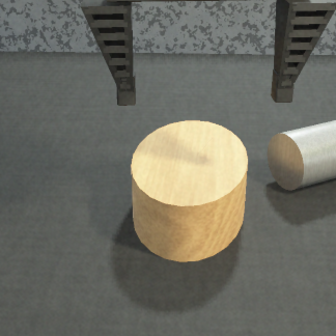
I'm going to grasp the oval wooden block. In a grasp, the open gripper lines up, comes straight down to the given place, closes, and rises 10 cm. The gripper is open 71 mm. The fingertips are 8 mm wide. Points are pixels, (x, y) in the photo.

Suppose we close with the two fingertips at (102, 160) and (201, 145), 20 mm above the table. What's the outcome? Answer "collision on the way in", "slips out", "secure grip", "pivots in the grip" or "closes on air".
collision on the way in
